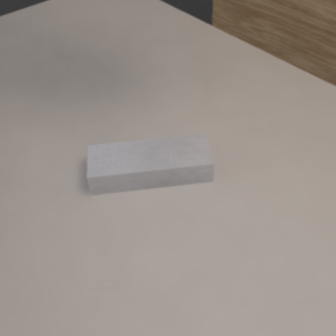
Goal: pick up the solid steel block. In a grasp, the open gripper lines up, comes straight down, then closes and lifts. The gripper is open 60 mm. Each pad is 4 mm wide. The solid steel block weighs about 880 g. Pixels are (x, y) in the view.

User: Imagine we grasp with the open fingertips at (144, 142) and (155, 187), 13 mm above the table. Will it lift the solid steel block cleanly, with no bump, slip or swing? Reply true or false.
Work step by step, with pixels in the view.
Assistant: Way in: clear.
The fingers overlap it by 11 mm from their tips.
Width at the pads: 42 mm
Once gripped, the pads press on it about 5° from head-on.
Weight: about 880 g
Center of mass: (150, 163), 1 mm horizontally from the middle of where it's gripped
The pads can hold that.
Answer: true
